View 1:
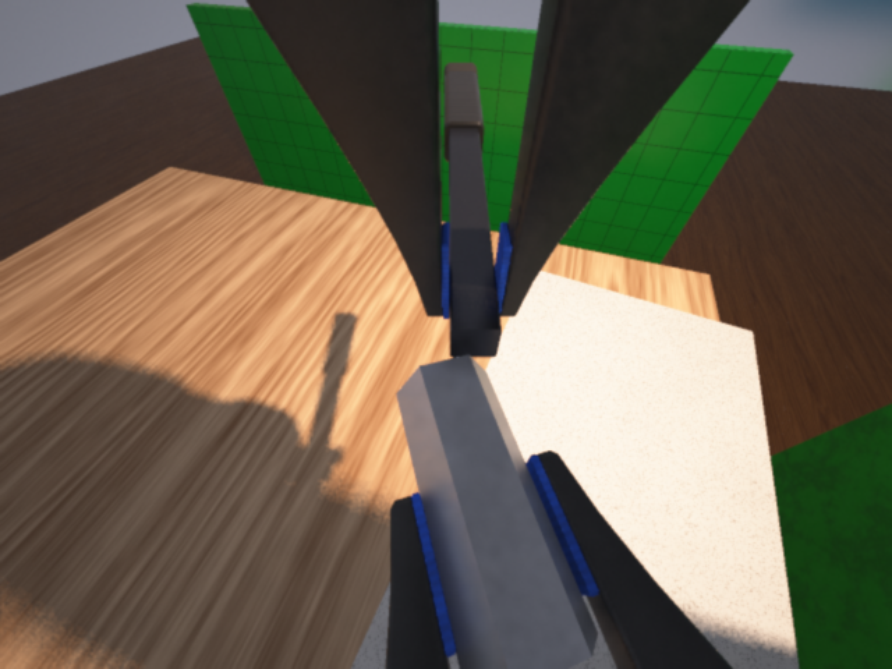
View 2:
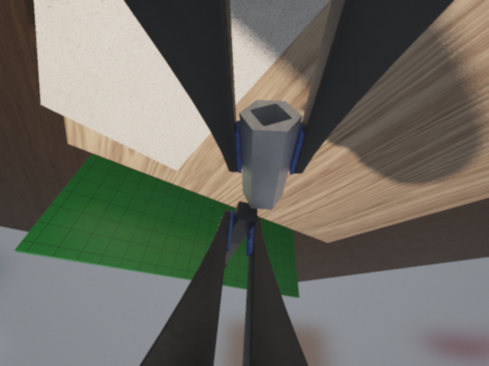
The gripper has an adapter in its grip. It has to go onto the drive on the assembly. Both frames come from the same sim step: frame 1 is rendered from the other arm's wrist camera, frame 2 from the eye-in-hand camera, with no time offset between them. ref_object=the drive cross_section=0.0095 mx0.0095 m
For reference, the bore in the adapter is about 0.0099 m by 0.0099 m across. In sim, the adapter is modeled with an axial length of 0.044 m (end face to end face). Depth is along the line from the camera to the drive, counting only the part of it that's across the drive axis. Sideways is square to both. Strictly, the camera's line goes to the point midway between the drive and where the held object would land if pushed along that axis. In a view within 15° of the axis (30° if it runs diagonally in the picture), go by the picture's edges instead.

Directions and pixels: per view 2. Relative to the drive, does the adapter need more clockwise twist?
Yes.

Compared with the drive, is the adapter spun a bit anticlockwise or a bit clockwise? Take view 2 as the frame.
anticlockwise

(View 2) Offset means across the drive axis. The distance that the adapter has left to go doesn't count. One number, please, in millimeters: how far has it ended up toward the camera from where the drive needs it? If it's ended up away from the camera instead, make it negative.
-10.8 mm

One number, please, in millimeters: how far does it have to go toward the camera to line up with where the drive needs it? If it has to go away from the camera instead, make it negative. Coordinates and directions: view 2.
+10.8 mm

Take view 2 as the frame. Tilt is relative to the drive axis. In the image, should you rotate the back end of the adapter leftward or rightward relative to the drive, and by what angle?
Rightward, 15°

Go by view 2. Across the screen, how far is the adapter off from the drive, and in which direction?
1.7 mm to the right

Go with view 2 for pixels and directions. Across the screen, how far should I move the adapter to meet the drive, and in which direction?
1.7 mm to the left

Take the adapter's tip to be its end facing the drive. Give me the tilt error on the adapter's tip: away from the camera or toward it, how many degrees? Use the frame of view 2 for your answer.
Away from the camera, 8°

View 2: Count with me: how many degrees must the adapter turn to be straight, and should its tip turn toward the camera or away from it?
8 degrees, toward the camera.

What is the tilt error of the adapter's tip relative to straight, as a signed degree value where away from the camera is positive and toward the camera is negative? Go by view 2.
+8°
